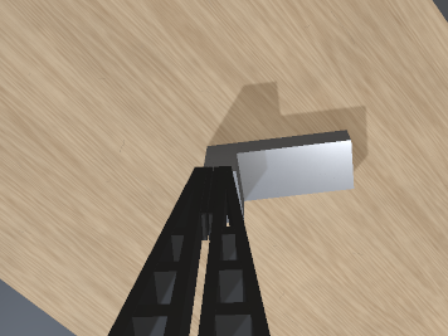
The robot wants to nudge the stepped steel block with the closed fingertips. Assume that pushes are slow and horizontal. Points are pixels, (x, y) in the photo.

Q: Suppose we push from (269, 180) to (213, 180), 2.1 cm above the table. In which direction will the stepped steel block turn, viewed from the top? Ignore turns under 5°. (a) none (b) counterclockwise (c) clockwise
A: a
